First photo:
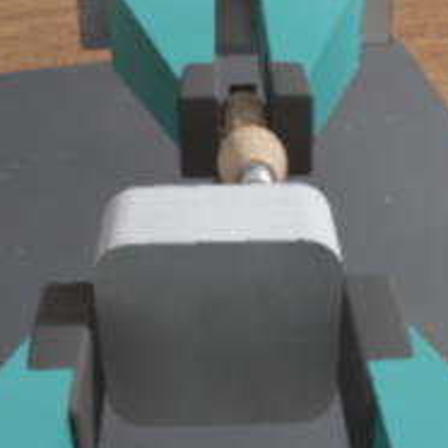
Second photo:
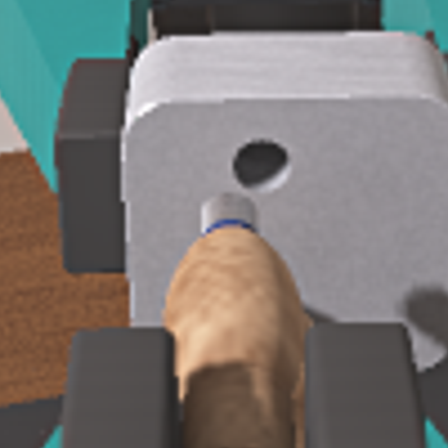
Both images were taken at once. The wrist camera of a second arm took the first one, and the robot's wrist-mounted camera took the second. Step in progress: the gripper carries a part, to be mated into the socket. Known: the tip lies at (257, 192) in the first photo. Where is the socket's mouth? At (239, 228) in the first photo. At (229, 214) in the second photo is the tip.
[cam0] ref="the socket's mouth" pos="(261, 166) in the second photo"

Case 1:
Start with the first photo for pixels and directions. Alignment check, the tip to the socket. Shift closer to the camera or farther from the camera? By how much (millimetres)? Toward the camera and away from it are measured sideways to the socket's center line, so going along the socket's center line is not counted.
farther, 0.2 mm
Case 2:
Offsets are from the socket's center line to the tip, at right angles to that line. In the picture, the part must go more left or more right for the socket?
More left
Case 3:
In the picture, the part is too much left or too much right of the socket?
Too much right
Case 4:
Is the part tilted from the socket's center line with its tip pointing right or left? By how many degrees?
right, 1°
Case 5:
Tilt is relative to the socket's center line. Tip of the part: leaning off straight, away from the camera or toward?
Toward
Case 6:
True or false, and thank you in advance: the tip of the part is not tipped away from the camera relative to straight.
True
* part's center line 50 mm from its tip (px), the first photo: (243, 115)
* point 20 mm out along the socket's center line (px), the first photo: (236, 169)
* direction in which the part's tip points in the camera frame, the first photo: [0.05, 0.38, -0.92]
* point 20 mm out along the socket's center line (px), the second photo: (266, 269)
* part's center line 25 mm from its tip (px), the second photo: (237, 401)
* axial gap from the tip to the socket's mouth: 10.6 mm
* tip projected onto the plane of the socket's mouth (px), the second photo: (228, 162)
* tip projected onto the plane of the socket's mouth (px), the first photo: (260, 225)
